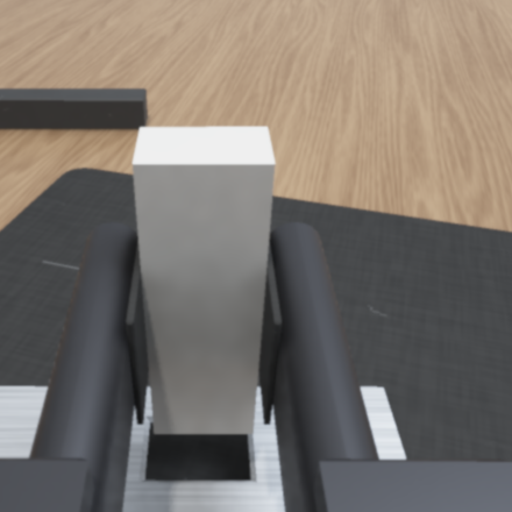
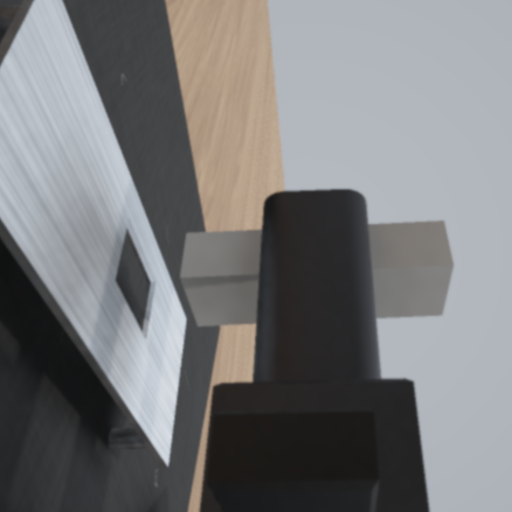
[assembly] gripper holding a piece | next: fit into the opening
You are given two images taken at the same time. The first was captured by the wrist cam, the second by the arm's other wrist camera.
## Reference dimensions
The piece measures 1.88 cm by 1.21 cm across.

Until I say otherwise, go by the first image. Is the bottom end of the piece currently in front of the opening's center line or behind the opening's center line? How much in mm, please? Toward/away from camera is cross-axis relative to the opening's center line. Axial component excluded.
0.0 mm
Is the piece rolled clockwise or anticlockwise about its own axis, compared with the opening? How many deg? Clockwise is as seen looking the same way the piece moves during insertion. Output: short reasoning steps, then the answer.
Across its tip, its midline runs from [156, 409] to [251, 409]
Matched to the opening, that would run from [156, 409] to [251, 409]
So it's rolled about 0°
Answer: 0 deg
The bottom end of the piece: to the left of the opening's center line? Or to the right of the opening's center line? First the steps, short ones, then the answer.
Tip at [203, 409], opening at [198, 447]
Gap along the axis ≈ 11.9 mm
Pushed straight in, it lands at [203, 447]
Its miss has a component of 5.4 px to the right
Scale that way ≈ 4.78 px/mm
Offset = 5.4 / 4.78 = 1.1 mm
Answer: Right
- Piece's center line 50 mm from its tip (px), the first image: [203, 180]
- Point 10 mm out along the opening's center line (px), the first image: [197, 415]
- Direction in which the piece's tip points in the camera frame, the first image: [0.01, 0.79, 0.62]
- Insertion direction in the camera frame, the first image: [0.01, 0.79, 0.61]
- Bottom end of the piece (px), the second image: [192, 280]
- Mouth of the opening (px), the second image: [137, 280]
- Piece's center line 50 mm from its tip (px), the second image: [417, 270]
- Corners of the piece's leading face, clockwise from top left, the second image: [186, 233], [202, 283], [197, 326], [180, 277]
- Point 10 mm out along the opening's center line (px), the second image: [182, 278]
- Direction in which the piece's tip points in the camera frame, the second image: [-1.00, 0.05, 0.03]
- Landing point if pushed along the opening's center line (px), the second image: [139, 283]
